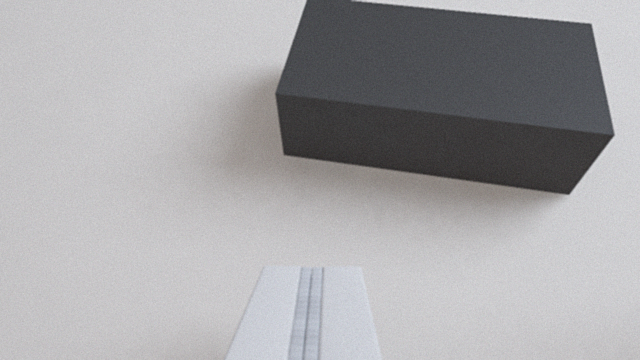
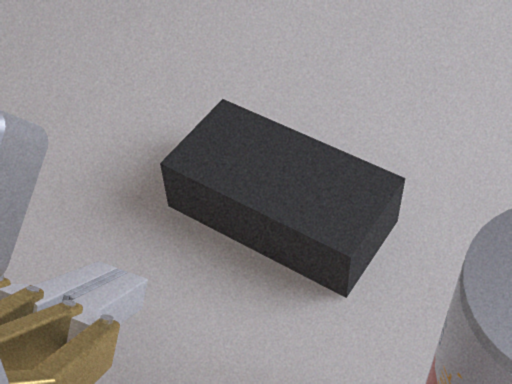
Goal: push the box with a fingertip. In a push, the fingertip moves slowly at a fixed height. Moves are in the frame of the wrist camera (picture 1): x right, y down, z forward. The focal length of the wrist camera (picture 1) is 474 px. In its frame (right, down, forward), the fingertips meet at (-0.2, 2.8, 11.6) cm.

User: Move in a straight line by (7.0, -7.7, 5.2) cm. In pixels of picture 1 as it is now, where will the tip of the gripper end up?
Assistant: (512, 39)

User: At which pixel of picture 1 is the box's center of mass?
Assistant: (432, 91)

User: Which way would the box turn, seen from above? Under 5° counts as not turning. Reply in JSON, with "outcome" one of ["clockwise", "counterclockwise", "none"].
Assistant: {"outcome": "counterclockwise"}

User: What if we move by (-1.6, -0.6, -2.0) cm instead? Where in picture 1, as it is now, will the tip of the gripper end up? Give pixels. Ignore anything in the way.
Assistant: (231, 283)

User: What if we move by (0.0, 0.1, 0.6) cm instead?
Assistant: (312, 290)

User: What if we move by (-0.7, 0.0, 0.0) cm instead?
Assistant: (285, 291)
